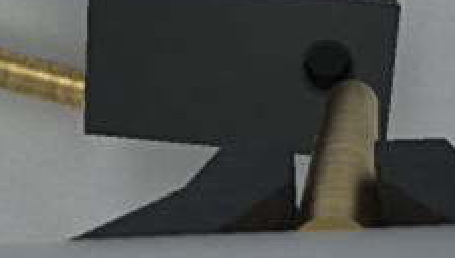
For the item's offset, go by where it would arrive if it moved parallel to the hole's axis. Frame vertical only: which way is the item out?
Toward the bottom
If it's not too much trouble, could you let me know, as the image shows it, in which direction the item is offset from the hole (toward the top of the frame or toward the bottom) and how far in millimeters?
Toward the bottom of the frame, 1 mm
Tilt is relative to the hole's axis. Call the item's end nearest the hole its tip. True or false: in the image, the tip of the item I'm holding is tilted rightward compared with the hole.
True
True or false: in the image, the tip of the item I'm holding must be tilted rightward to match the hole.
False
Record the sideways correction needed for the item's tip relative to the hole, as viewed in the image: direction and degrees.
Left, 3°
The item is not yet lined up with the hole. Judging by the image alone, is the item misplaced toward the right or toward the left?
Toward the right
